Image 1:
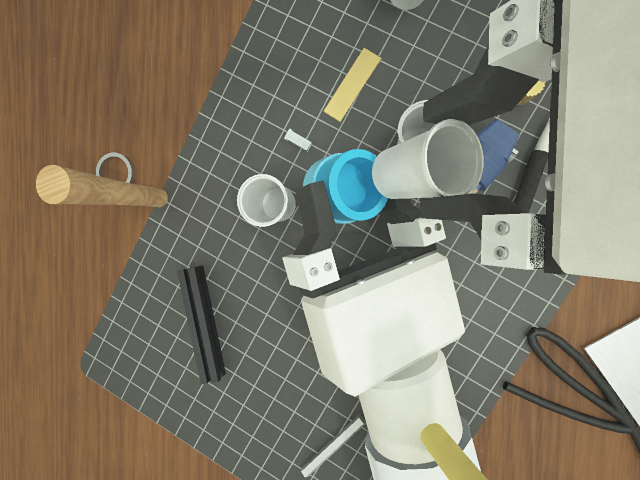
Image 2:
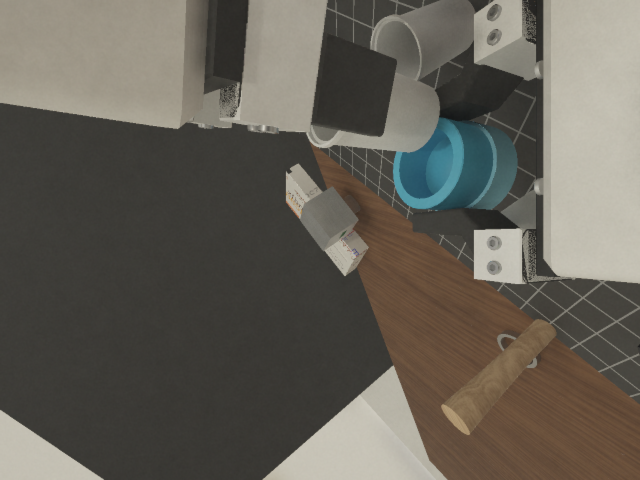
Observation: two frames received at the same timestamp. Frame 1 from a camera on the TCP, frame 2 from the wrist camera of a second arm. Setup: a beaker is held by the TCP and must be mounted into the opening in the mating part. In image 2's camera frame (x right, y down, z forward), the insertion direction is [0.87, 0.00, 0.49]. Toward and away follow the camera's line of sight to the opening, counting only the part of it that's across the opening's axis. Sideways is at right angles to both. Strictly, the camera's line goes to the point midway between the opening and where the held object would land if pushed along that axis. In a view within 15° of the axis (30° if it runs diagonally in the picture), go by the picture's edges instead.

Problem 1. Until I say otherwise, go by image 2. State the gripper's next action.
Shift the beaker 16.7 mm down in the image and 8.4 mm towards the camera. Then slide it straight in.
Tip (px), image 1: [392, 174]
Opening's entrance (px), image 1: [361, 184]
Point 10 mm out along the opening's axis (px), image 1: [371, 182]
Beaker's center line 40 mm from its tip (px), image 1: [449, 160]
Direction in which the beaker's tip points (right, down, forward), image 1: [-0.41, -0.03, 0.91]
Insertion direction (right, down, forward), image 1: [-0.41, -0.03, 0.91]
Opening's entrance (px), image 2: [423, 163]
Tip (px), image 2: [413, 119]
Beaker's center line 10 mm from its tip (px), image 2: [395, 114]
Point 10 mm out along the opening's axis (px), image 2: [406, 161]
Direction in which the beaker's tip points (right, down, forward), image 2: [0.87, 0.00, 0.49]
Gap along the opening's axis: 4.6 mm
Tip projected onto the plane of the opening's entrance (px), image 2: [421, 121]
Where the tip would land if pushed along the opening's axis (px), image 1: [387, 175]
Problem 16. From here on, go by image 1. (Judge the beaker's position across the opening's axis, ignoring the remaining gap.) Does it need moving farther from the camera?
No.
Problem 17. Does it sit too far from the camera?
Yes.
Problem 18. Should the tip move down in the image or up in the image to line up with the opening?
Down
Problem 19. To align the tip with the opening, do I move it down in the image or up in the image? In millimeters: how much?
Down, 2.0 mm
